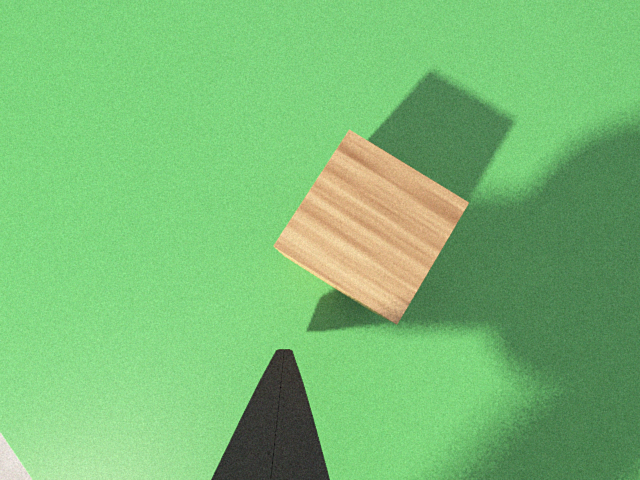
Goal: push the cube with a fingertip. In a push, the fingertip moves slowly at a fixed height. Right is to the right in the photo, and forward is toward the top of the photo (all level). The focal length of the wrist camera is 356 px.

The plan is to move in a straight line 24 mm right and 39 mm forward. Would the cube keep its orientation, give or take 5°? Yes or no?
Yes
